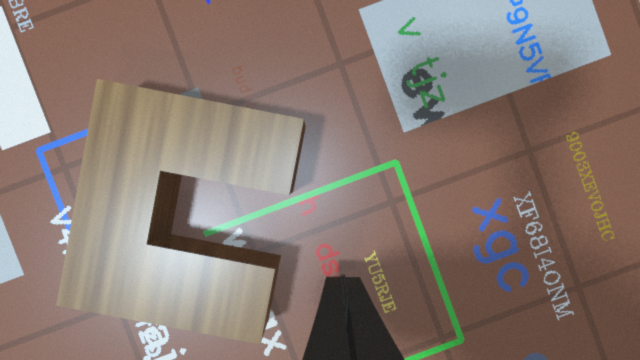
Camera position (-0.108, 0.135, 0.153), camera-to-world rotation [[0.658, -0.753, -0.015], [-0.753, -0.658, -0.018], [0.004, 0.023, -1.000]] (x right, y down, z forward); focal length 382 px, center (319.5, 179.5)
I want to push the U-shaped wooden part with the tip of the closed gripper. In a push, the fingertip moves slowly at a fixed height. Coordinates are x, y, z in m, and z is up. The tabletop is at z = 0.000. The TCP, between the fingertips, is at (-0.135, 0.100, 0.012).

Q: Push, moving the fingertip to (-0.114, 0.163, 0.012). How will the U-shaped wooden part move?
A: It slides, and turns counterclockwise by about 30° (seen from above).

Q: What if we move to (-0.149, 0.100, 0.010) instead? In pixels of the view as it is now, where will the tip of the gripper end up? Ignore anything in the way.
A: (318, 312)

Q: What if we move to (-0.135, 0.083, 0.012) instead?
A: (376, 317)
